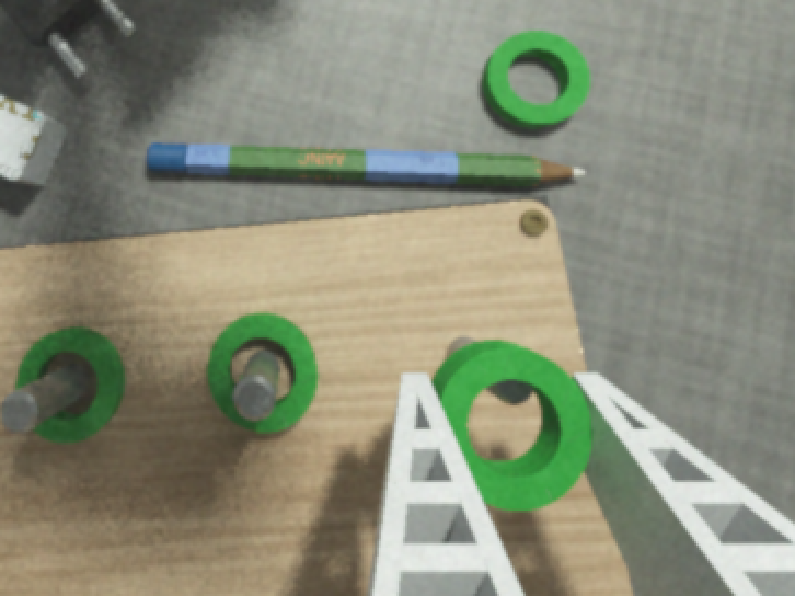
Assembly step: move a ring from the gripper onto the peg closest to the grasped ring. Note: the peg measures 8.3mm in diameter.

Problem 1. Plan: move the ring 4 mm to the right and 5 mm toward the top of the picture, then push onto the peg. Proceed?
Not yet. Tilt the ring's rear end 8 degrees to the left and 5 degrees toward the top of the picture, pivoting on its leading end. Then make that move, and slide it straight on.
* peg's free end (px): x=513, y=382
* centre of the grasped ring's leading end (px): x=496, y=414
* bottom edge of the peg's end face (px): x=514, y=400
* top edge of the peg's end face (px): x=511, y=364
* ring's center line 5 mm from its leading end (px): x=509, y=424
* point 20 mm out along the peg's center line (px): x=554, y=407
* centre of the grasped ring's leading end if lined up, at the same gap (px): x=516, y=384
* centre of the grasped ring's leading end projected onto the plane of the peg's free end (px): x=493, y=411
